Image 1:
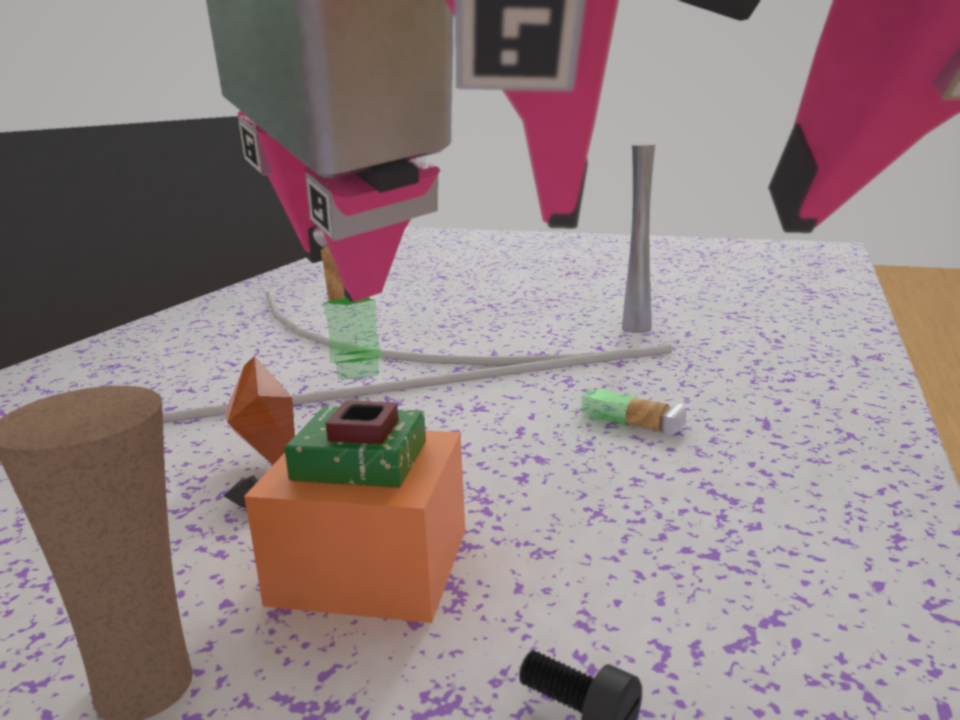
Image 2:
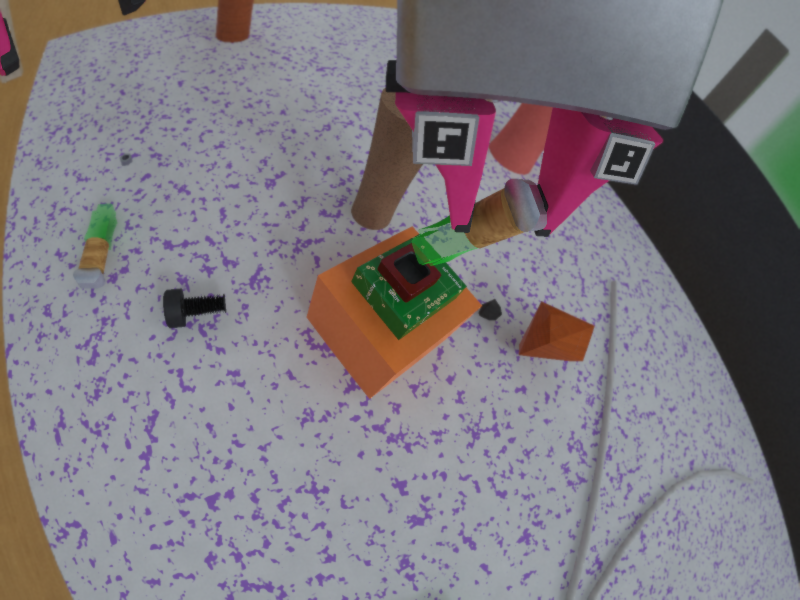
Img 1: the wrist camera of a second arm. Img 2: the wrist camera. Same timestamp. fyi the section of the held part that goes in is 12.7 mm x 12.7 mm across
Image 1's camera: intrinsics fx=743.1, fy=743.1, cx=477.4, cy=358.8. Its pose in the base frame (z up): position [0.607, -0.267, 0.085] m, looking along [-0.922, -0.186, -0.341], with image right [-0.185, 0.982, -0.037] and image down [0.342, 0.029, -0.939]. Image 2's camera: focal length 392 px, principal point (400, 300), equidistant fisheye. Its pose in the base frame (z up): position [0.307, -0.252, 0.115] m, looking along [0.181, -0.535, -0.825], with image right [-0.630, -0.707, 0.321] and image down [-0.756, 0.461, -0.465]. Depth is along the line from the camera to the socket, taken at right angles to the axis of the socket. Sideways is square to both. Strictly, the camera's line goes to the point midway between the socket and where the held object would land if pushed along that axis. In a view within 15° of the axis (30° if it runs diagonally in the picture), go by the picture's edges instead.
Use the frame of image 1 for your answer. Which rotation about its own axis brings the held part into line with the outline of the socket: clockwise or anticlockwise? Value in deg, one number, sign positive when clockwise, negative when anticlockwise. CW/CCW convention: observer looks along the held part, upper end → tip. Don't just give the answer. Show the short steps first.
Across its tip, its midline runs from (346, 379) to (371, 375)
Matched to the socket, that would run from (344, 379) to (373, 375)
So it's rolled about 12° clockwise
Final answer: -12
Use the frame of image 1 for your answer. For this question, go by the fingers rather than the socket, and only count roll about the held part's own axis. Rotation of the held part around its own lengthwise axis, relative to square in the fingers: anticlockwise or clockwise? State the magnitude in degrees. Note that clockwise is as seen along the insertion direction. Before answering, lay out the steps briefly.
Across its tip, its midline runs from (346, 379) to (371, 375)
Square in the fingers, that would run from (350, 379) to (367, 375)
So it's rolled about 25° anticlockwise
Final answer: 25° anticlockwise
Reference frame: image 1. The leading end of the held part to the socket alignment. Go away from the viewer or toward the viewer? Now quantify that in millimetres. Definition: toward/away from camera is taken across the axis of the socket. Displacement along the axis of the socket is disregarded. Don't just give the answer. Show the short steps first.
Image 1: tip at (358, 377), socket at (362, 412)
Image 2: tip at (423, 250), socket at (412, 267)
Let g be the gap along the axis, d the offset away from image 1's camera, and s the offset to the right in image 1
s ≈ 0.0 mm
In image 1 it looks 13.7 mm out along the axis: 0.92 g + 0.4 d = 13.7
In image 2 it looks 0.1 mm across the axis (right is positive): 1.0 d + 0.01 s = 0.1
Solving: g = 14.8 mm, d = 0.1 mm
Final answer: 0.1 mm toward
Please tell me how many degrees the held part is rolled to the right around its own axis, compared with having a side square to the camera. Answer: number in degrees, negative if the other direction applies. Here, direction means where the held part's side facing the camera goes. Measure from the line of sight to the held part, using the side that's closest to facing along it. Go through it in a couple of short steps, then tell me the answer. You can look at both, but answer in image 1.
Across its tip, its midline runs from (346, 379) to (371, 375)
Square to the camera, that would run from (343, 379) to (374, 375)
So it's rolled about 33° to the left
Final answer: -33
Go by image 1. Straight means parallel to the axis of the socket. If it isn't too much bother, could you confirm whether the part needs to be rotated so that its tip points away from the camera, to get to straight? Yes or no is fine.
Yes
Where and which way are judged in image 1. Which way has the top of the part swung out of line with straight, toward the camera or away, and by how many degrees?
Away from the camera, 24°
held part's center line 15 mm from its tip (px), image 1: (354, 339)
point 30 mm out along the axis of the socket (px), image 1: (355, 340)
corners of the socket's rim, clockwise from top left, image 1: (351, 404), (384, 405), (373, 420), (339, 418)
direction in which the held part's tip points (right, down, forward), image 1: [0.13, 0.99, -0.06]
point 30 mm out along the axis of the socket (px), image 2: (436, 230)
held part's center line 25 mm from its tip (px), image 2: (464, 232)
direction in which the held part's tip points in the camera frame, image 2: [-0.64, 0.23, 0.73]
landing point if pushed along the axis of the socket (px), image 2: (412, 267)
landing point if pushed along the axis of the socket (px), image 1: (362, 412)
